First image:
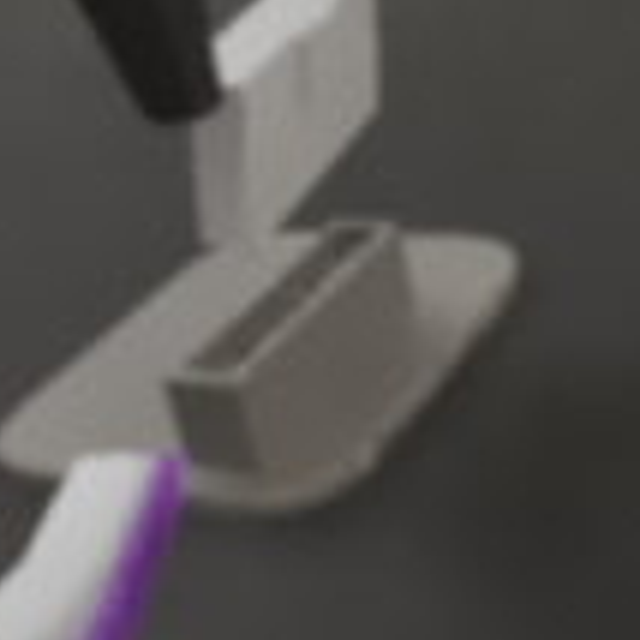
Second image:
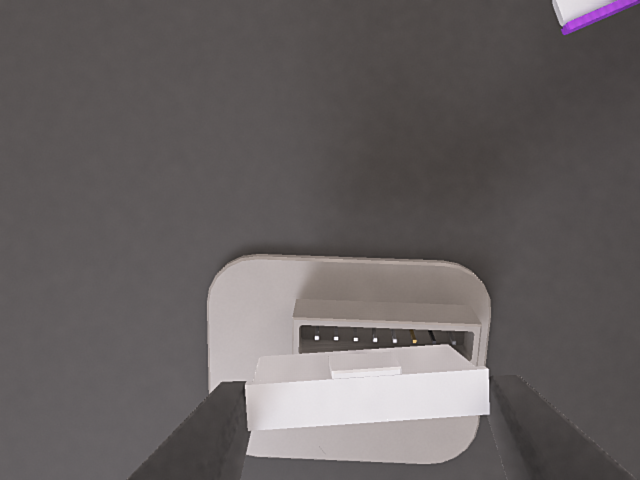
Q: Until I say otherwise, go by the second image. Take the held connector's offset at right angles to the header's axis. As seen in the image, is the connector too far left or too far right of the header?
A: Too far left

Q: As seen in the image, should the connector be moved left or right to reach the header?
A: Right

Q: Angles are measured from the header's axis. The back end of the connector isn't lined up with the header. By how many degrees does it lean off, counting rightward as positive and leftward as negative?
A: +5°

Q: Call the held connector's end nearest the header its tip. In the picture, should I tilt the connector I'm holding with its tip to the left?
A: No

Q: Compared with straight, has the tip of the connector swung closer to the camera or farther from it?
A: farther

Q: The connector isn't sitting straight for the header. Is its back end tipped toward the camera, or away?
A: Toward

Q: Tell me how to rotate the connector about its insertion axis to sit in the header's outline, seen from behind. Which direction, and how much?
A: Clockwise, 5 degrees

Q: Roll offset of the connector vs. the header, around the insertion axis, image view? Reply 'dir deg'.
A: ccw 5

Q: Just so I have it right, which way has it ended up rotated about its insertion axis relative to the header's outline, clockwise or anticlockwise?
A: Anticlockwise

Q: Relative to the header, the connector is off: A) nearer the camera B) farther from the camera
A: A
